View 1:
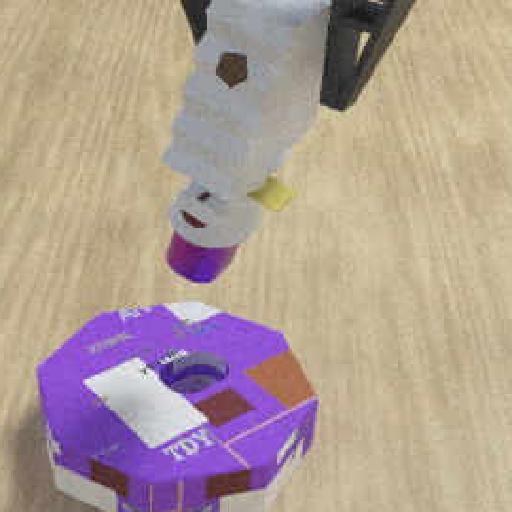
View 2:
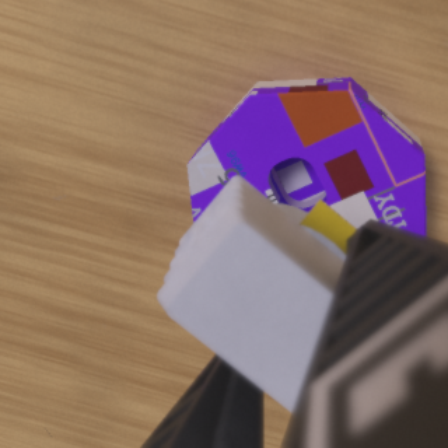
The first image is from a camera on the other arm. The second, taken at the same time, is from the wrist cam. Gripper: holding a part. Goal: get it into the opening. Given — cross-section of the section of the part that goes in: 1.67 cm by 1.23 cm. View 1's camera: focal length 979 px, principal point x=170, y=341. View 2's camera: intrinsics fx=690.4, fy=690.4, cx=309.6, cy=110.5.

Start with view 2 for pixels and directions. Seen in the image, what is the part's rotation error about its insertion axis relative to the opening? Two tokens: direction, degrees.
anticlockwise 24

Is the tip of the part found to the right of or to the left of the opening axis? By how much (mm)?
Right, 0.1 mm

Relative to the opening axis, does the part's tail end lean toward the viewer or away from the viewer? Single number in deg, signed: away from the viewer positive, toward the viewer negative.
-14

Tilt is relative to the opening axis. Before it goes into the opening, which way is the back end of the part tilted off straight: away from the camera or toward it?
The back end is tilted 14° toward the camera.

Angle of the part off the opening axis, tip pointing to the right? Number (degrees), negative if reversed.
-6

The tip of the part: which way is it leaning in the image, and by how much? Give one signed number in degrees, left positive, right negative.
6°

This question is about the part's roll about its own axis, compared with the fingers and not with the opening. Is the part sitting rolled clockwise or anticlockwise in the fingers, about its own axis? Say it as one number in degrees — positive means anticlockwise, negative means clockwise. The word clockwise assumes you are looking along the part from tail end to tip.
7
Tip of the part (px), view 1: x=198, y=259
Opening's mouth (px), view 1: x=194, y=371
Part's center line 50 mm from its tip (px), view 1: x=275, y=53
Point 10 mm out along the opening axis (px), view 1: x=195, y=338
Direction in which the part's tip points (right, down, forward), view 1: [-0.26, 0.69, 0.67]
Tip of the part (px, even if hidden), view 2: x=287, y=242
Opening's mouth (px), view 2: x=297, y=188
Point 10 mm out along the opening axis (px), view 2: x=294, y=203
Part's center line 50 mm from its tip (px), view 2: x=309, y=321
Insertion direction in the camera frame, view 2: [0.05, -0.26, 0.96]
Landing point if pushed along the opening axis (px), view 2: x=297, y=188
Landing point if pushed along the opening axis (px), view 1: x=194, y=371

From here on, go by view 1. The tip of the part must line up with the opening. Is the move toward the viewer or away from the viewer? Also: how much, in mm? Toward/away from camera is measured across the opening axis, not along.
Away, 0.1 mm
